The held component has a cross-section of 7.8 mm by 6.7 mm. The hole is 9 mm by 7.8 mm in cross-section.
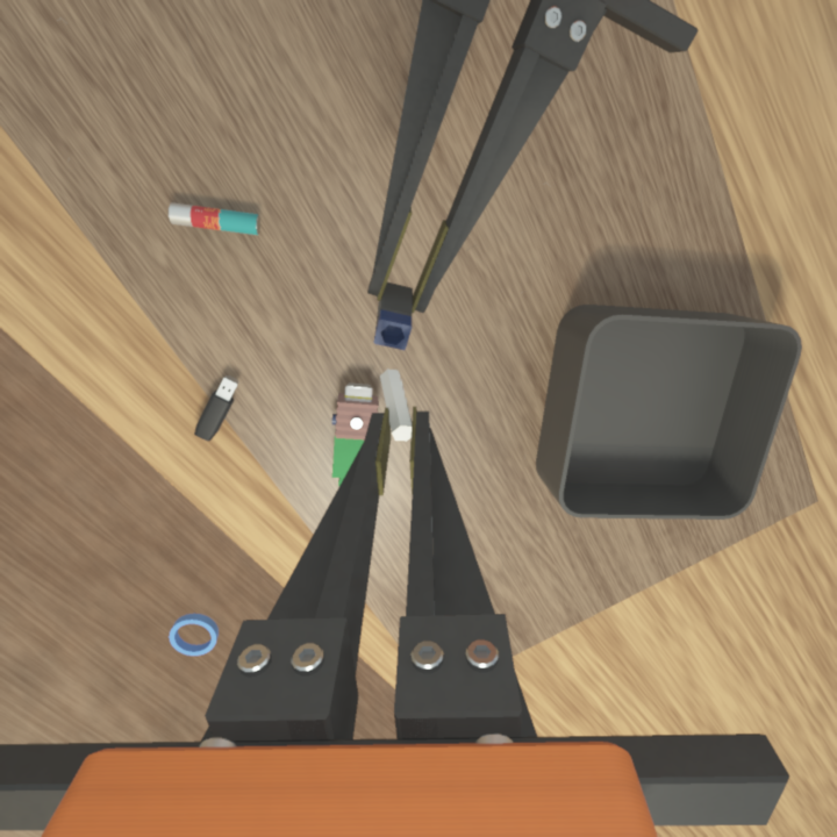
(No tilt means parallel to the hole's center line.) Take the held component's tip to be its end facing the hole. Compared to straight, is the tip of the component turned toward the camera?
Yes
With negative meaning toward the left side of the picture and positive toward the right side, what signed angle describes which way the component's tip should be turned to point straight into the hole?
+11°
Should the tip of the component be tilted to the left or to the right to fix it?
The tip should be tilted to the right.
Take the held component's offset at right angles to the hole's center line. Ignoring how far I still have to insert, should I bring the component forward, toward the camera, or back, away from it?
I should bring it forward.
